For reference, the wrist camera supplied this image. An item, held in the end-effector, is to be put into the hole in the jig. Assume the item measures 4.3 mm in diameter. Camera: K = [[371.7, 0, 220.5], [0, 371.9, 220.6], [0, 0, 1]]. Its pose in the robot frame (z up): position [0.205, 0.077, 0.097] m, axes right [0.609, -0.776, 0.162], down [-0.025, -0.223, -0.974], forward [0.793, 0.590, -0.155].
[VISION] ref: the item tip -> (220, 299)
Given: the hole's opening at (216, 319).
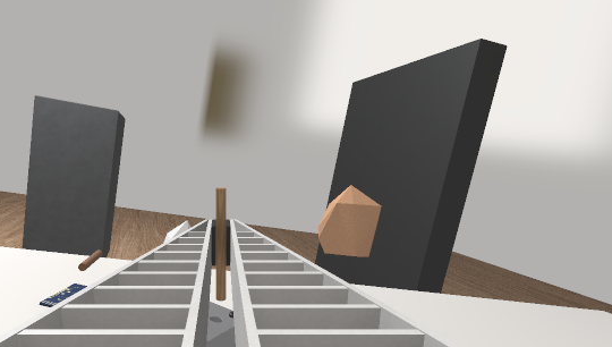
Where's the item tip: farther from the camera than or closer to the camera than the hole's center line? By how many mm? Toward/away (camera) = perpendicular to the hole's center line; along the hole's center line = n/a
5.2 mm farther

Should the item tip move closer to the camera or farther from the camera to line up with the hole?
closer

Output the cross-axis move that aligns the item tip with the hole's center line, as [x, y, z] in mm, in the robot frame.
[-4.6, -2.6, 0.0]

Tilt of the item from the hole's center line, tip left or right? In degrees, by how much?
9.2 degrees right

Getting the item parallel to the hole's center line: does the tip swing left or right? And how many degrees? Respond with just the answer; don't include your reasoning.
9.2 degrees left

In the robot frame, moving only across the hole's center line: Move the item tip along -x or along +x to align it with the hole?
-x

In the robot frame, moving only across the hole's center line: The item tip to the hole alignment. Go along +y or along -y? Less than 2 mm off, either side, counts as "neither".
-y

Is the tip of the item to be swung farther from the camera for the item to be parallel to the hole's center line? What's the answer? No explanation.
no

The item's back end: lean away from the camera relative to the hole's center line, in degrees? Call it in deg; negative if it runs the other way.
-3.0

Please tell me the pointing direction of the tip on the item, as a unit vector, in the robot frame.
[0.13, -0.10, -0.99]

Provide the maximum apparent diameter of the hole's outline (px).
13

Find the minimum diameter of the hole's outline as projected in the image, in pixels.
5

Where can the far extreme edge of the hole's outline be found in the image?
(216, 316)

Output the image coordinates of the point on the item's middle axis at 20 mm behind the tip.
(220, 255)

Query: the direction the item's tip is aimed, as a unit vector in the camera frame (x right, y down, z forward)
[0.00, 0.98, 0.20]

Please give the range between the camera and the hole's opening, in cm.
16.5 cm

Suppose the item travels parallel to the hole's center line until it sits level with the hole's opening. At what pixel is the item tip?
(218, 314)

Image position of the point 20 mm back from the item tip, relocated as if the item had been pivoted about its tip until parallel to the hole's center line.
(228, 255)

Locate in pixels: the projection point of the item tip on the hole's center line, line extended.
(219, 303)
